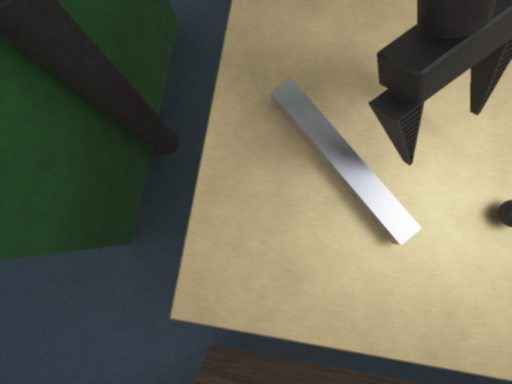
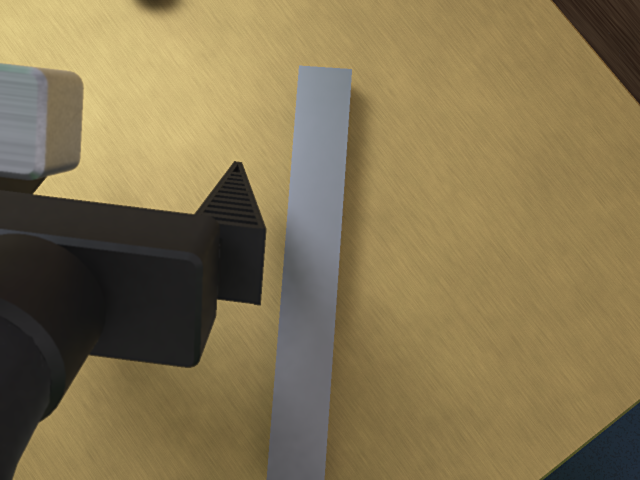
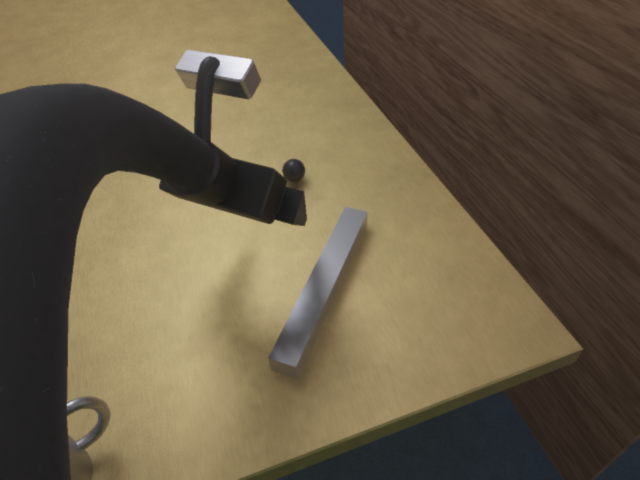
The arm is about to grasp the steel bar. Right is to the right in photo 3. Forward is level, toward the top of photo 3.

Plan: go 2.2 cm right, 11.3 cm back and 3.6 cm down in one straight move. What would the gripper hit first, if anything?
The steel bar
